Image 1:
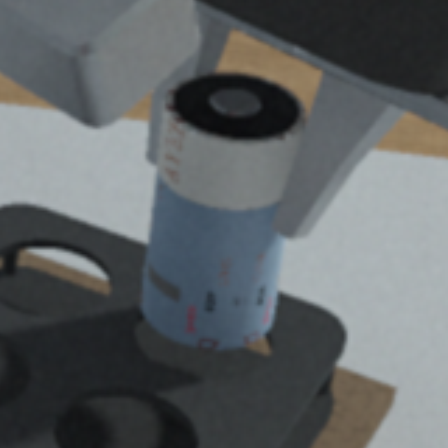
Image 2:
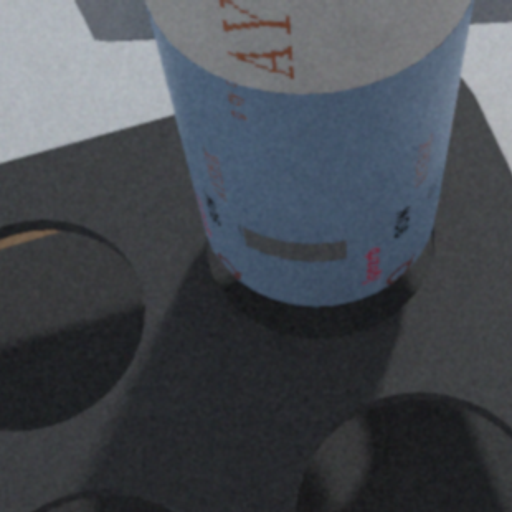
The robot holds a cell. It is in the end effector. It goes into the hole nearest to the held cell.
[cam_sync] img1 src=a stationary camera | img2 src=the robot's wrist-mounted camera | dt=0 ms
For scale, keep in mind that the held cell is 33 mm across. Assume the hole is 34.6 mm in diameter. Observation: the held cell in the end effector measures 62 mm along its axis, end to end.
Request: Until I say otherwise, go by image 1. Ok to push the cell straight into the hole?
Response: Yes. It's lined up and straight, so slide it straight in.
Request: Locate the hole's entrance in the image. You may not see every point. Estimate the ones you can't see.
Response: (202, 336)
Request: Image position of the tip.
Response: (206, 309)
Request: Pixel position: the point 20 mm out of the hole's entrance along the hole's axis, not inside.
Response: (211, 273)
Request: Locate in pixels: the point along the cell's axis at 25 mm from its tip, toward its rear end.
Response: (217, 229)
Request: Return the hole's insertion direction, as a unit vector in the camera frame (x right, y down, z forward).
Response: [0.01, 0.83, 0.55]
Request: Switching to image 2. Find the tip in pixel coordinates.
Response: (318, 203)
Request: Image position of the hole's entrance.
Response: (319, 235)
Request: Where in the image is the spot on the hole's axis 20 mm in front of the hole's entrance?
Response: (316, 153)
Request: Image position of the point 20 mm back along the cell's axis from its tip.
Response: (314, 109)
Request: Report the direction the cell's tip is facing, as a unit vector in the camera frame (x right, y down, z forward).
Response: [0.04, 0.36, 0.93]
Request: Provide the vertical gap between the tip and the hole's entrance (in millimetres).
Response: 8.8
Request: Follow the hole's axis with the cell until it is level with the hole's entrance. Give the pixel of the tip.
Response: (319, 236)
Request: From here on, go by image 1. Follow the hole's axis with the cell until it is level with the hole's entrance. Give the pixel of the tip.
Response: (202, 336)
